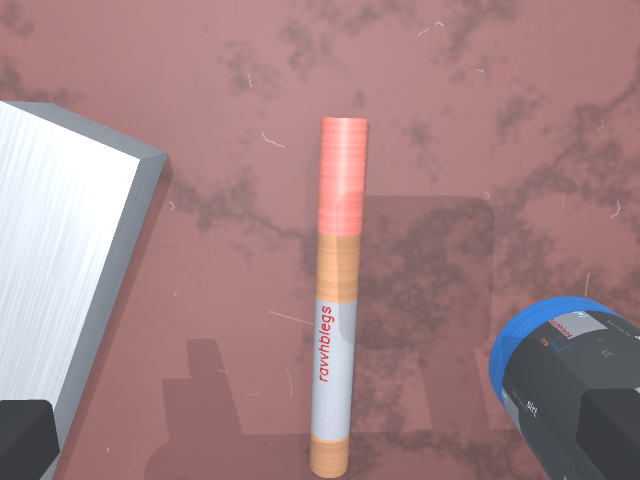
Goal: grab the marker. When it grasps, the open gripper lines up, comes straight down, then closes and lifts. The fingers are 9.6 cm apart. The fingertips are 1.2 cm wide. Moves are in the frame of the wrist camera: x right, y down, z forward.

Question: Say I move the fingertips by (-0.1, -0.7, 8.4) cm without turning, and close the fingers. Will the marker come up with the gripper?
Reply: No.

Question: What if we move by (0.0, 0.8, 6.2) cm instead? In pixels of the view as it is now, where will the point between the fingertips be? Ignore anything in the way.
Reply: (319, 371)

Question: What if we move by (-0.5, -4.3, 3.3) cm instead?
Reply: (297, 204)

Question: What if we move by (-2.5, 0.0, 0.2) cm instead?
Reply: (188, 418)

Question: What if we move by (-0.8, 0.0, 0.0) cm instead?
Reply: (274, 422)

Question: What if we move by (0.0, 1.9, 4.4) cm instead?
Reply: (319, 430)

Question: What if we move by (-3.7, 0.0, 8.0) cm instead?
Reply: (213, 335)

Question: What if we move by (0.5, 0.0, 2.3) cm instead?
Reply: (342, 384)
